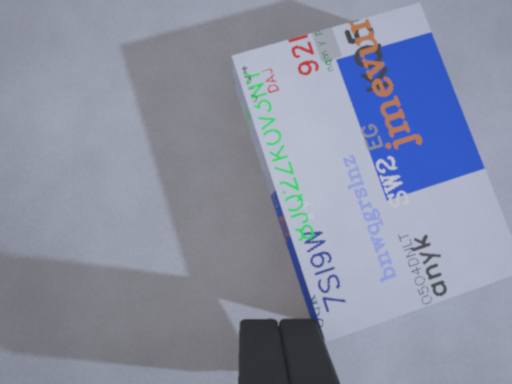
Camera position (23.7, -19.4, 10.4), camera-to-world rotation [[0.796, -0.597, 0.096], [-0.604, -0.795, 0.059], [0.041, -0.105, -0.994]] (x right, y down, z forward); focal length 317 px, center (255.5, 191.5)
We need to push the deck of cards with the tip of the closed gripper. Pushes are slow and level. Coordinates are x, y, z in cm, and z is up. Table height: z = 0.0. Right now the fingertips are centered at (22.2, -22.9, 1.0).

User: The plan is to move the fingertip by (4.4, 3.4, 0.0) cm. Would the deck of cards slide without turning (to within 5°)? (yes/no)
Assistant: yes

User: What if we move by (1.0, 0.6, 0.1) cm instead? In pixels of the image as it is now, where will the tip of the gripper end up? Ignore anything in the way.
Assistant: (292, 318)

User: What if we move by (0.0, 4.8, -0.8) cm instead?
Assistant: (182, 222)
